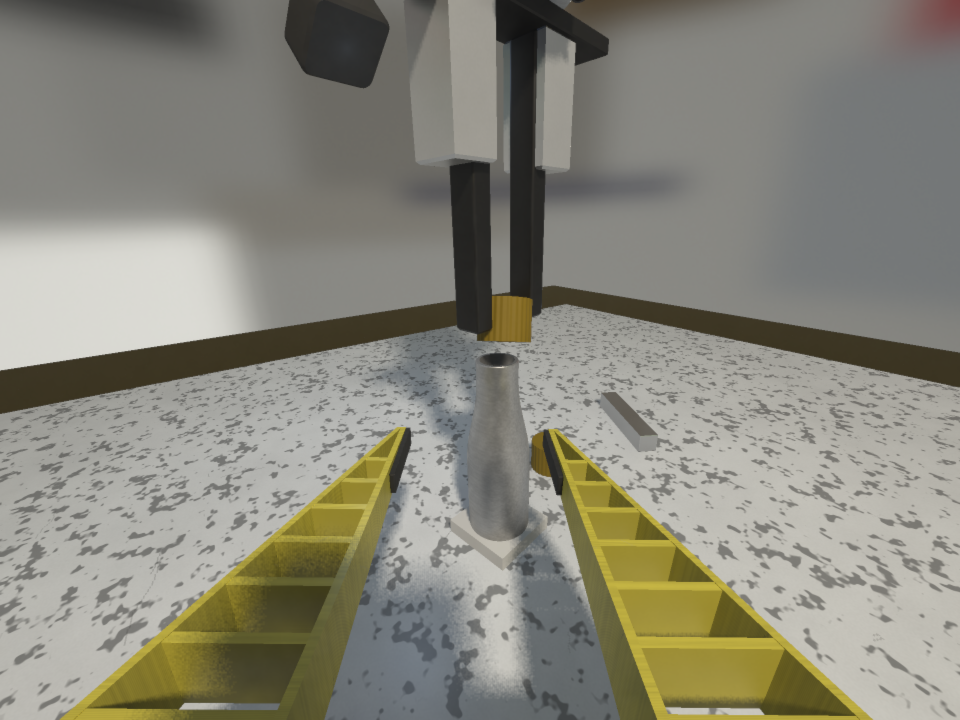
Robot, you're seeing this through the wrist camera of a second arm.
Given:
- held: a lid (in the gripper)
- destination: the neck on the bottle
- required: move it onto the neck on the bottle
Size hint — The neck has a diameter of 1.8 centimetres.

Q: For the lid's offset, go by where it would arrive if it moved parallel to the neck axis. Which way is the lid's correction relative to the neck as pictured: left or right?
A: Left
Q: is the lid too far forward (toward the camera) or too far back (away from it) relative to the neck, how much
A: too far back, 3.6 mm
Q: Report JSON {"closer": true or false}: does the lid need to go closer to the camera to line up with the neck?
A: {"closer": true}
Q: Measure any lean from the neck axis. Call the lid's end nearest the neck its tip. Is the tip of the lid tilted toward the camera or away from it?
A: toward
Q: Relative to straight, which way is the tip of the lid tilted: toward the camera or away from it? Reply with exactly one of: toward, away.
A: toward
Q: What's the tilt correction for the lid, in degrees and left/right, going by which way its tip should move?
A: 2° right
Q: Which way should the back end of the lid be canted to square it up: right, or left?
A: It should be canted left.
